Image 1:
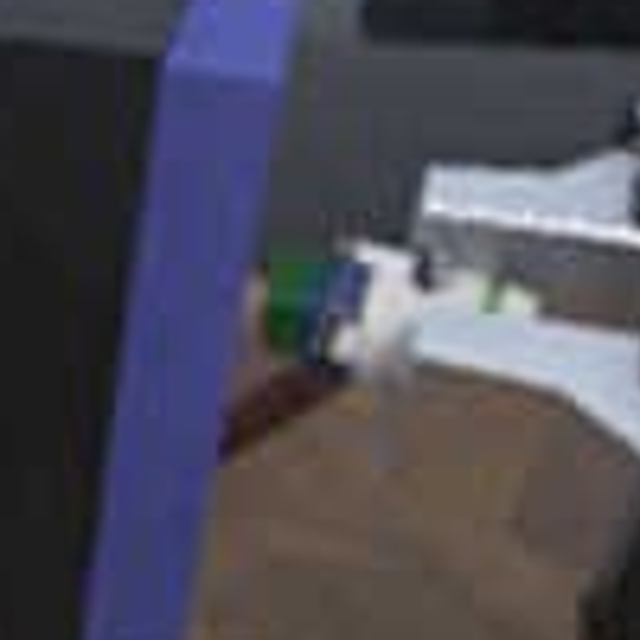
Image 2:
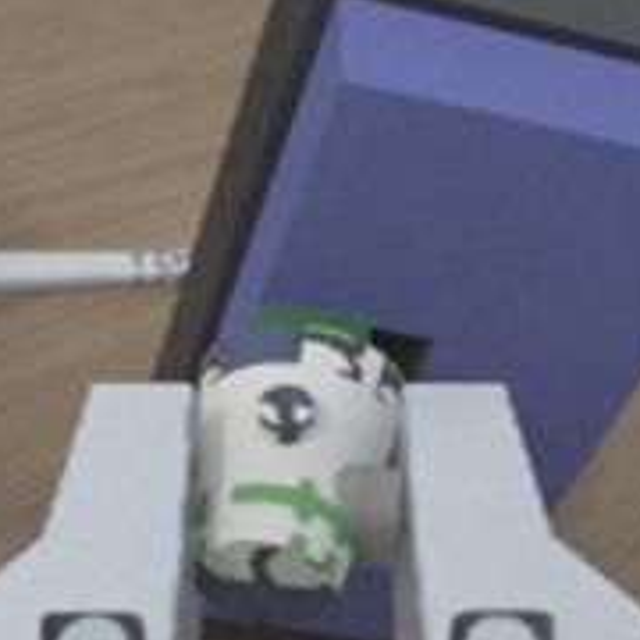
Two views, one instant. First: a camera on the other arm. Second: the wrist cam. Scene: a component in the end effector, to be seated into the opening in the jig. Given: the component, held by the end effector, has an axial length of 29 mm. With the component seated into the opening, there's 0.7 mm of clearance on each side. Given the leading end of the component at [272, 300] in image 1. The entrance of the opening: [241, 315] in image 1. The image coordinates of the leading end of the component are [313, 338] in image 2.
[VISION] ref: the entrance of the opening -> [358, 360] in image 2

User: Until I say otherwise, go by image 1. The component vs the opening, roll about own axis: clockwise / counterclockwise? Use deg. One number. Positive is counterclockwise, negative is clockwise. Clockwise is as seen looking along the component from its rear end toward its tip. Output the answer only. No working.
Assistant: 16
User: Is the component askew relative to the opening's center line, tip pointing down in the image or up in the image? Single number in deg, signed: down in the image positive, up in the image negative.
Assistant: -1
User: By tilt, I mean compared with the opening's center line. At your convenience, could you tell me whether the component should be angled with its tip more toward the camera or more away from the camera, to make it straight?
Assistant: Toward
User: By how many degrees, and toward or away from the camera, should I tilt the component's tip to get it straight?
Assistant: 10 degrees, toward the camera.
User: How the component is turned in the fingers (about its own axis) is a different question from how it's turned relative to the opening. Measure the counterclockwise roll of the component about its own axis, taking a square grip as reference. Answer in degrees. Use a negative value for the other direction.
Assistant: 0
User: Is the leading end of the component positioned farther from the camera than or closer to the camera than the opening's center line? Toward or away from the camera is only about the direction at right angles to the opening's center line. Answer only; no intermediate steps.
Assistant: Closer
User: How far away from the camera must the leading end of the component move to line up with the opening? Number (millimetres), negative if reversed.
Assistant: 8
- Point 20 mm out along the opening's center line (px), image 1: [410, 340]
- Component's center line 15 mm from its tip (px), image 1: [404, 321]
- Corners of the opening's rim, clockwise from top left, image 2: [313, 319], [430, 342], [401, 399], [289, 378]
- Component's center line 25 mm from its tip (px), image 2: [271, 549]
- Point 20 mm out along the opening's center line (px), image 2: [366, 532]
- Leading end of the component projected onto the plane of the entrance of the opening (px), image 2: [313, 313]
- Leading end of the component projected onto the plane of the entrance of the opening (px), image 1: [244, 296]
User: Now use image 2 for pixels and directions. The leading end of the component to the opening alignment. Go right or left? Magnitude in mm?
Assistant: Right, 4 mm
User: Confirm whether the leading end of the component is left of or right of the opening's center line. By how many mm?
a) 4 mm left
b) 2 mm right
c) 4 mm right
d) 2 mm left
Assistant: a
